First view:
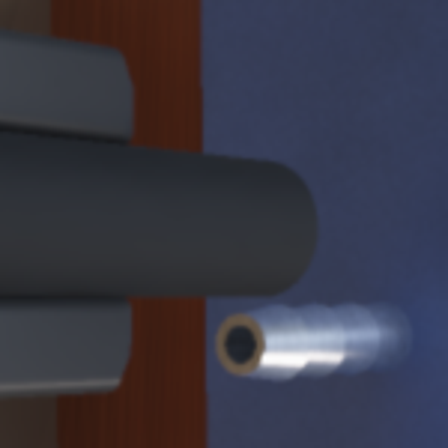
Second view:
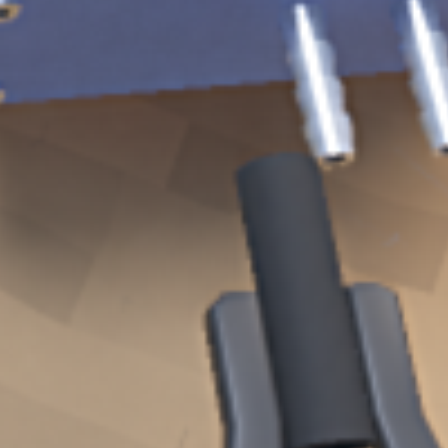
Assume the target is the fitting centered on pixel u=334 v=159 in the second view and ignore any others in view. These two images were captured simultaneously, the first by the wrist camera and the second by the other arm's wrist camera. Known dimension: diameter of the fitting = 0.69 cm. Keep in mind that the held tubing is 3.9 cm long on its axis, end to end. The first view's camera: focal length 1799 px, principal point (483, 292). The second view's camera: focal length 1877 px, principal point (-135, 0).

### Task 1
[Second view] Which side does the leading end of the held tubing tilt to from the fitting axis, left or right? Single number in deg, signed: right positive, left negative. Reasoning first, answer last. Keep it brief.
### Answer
Leading end at (276, 167)
30 mm back along its center line: (317, 380)
If it were straight, that would be at (322, 377)
The difference has a component of 5.8 px left
At about 7.76 px/mm, that's 5.8 / 7.76 = 0.7 mm
Its back end leans asin(0.7 / 30) = 1° that way, so its leading end points right
Final answer: 1
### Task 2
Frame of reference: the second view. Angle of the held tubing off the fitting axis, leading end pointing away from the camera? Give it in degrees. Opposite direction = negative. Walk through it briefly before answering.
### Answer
If it were straight, the held tubing would be seen about 68° from end-on
It's seen about 70° from end-on
Its back end leans 70 - 68 = 2° farther from the camera, so its leading end points closer to the camera
Final answer: -2
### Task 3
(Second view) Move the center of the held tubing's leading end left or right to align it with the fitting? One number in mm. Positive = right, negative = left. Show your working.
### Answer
Leading end at (276, 167), fitting at (334, 159)
Gap along the axis ≈ 2.5 mm
Pushed straight on, it lands at (272, 151)
Its miss has a component of 58.7 px left
Scale that way ≈ 7.27 px/mm
Offset = 58.7 / 7.27 = 8.1 mm
Final answer: 8.1
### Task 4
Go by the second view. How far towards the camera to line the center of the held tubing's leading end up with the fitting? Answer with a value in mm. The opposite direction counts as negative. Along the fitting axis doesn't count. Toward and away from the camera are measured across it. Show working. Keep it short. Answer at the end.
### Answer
The second view: leading end at (276, 167), fitting at (334, 159)
The first view: leading end at (265, 229), fitting at (240, 344)
Let g be the gap along the axis, d the offset away from the second view's camera, and s the offset to the right in the second view
s ≈ -8.1 mm
In the second view it looks -0.5 mm out along the axis: 0.93 g + 0.37 d + 0.01 s = -0.5
In the first view it looks -2.6 mm out along the axis: 0.6 g + 0.77 d - 0.2 s = -2.6
Solving: g = 2.5 mm, d = -7.4 mm
Final answer: -7.4
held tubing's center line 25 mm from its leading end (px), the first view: (51, 216)
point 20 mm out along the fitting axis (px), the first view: (85, 353)
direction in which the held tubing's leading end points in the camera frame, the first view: [0.52, 0.01, 0.85]
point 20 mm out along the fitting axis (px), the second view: (366, 292)
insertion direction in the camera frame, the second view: [-0.10, -0.87, 0.48]
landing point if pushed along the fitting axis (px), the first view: (282, 229)
